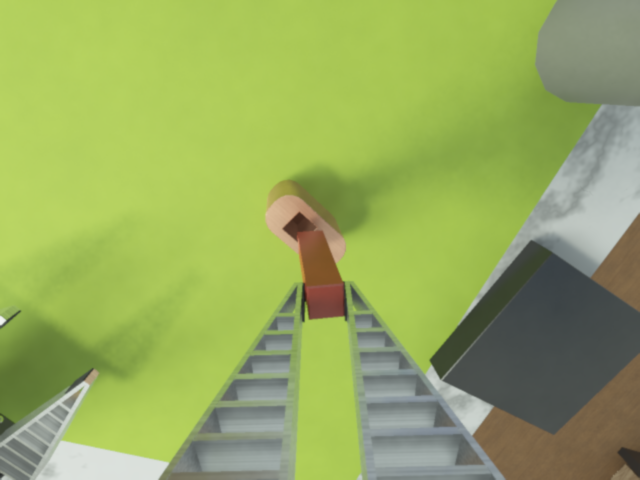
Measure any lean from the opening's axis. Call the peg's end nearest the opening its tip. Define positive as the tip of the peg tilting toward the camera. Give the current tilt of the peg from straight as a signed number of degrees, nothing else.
-4
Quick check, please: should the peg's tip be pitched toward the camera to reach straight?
Yes
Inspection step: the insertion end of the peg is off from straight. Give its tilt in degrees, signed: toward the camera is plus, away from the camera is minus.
-4°
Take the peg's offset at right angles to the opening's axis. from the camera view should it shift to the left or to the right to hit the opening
to the left
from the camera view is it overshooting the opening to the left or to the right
to the right
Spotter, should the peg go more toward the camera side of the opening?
Yes
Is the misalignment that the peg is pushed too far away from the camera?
Yes
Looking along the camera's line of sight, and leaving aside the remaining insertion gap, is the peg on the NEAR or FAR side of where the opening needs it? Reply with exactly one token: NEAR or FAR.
FAR
